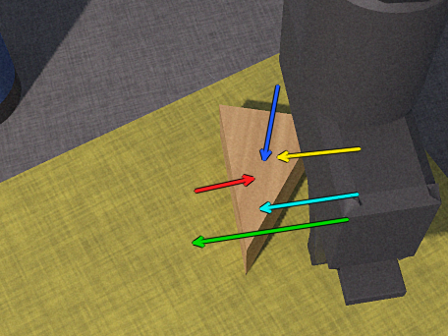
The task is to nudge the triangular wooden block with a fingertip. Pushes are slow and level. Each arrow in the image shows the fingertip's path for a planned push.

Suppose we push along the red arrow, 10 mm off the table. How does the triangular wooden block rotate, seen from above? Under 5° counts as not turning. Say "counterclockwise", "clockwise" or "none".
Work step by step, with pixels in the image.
The push goes from (196, 190) to (252, 178).
In the image, it goes mostly right.
The center of mass is at (261, 170). Projected to the push's height, it's at (261, 176).
The push's line passes through the center of mass.
Pushing right, through the center of mass, slides it with almost no turn.
Answer: none
